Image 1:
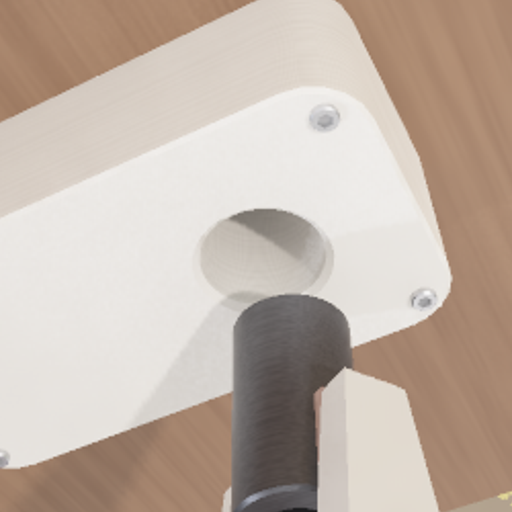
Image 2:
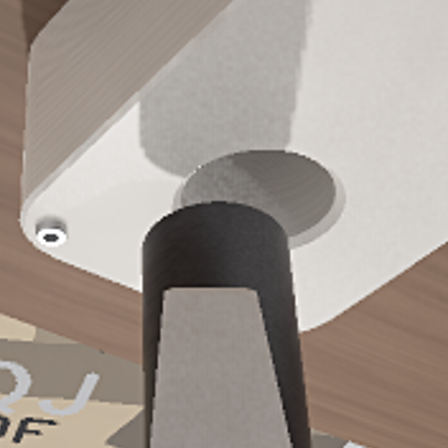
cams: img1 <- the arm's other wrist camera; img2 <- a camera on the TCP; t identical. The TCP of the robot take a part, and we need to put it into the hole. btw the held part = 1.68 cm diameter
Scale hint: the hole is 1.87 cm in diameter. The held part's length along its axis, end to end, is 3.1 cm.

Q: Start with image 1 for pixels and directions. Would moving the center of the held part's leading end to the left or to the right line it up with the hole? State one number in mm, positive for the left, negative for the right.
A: 3.2

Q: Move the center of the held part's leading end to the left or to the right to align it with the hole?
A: left

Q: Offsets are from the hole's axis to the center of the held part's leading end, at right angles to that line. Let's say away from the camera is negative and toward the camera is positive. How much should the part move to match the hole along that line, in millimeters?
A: +5.9 mm

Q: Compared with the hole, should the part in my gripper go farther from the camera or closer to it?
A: It should go closer to the camera.

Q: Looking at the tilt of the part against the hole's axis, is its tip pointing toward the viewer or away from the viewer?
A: toward

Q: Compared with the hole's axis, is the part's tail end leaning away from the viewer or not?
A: yes
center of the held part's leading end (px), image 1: (291, 333)
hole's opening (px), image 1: (263, 263)
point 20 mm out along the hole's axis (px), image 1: (270, 363)
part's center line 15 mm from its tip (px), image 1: (294, 419)
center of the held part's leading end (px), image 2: (215, 251)
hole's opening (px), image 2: (258, 205)
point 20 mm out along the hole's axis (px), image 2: (271, 348)
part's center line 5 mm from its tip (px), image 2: (217, 285)
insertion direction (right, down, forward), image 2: [0.00, -0.77, 0.64]
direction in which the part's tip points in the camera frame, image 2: [0.00, -0.71, 0.70]
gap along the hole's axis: 9.1 mm
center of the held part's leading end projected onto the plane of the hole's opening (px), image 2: (211, 188)
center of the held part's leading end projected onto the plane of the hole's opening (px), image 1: (287, 290)
